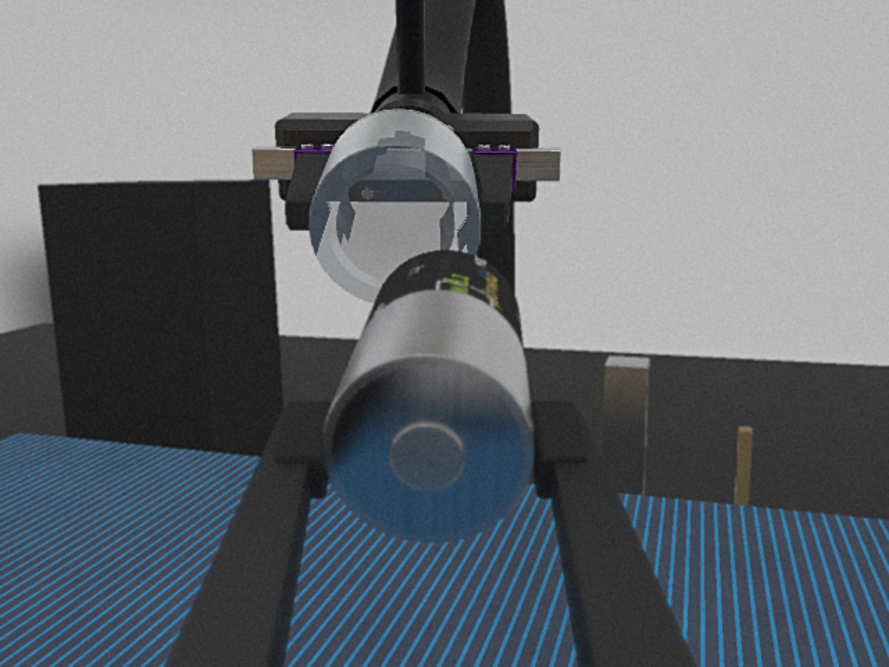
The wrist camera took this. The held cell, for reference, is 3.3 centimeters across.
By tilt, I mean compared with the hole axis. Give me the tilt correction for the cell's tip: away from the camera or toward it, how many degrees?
Toward the camera, 8°
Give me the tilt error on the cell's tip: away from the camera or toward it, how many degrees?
Away from the camera, 8°
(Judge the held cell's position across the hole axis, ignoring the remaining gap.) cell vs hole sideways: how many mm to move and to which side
14 mm, left
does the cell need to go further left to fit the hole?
yes
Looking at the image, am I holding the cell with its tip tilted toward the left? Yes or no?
No
